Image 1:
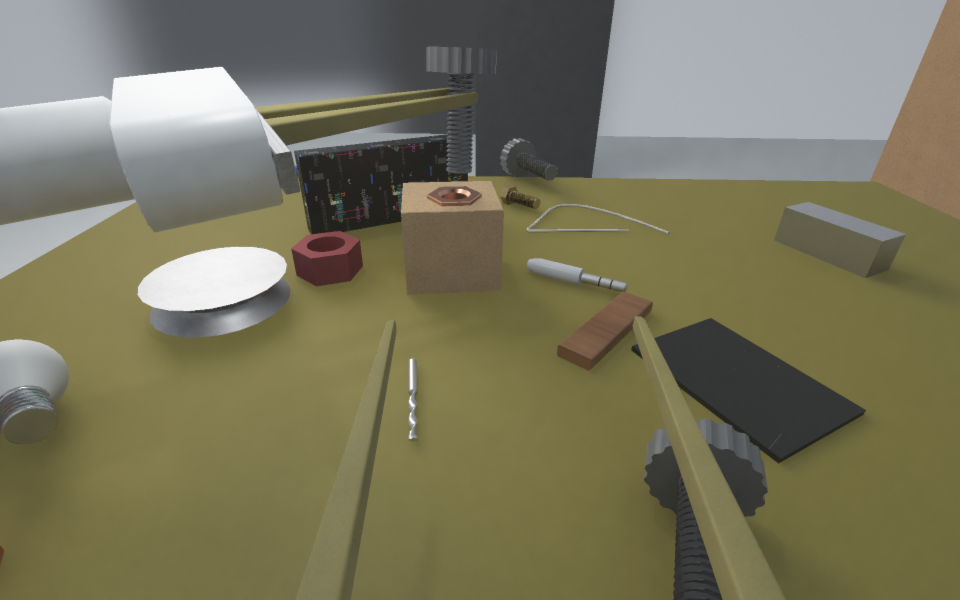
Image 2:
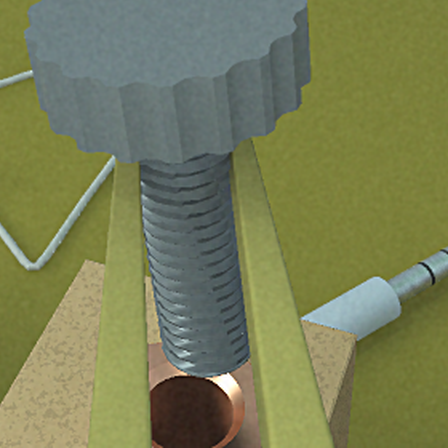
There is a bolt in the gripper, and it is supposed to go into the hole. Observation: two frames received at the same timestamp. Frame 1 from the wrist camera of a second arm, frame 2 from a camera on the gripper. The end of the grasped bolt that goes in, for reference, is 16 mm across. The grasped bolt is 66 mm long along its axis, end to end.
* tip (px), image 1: [459, 171]
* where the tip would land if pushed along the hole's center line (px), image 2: [211, 398]
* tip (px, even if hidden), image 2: [209, 343]
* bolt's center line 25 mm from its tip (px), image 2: [194, 231]
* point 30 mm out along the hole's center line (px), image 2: [180, 290]
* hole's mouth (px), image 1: [454, 193]
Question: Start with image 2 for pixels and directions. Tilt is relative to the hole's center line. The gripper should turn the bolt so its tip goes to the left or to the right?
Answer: So the tip goes to the left.
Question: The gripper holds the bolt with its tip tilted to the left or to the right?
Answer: The tip is tilted to the right.
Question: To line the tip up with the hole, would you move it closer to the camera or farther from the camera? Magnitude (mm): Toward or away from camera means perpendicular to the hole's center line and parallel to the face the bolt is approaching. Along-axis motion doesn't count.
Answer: 1.4 mm closer
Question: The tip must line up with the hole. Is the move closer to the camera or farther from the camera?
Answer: closer
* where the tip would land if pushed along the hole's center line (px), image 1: [459, 195]
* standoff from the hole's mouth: 15.1 mm
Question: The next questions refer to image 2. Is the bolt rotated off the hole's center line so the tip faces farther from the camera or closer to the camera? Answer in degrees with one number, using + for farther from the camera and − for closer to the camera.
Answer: -4
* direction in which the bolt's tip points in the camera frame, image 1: [-0.04, 0.90, 0.43]
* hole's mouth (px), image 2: [186, 406]
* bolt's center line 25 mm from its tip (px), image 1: [460, 127]
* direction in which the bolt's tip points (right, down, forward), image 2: [0.15, 0.83, 0.54]
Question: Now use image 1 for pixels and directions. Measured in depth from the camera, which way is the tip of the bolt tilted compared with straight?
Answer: Toward the camera
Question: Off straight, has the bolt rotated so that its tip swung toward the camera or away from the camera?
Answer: Toward the camera
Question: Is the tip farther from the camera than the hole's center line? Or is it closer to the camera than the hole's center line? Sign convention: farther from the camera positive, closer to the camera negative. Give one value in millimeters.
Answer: -3.2
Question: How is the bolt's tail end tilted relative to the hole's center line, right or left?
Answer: right
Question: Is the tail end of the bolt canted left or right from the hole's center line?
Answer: right
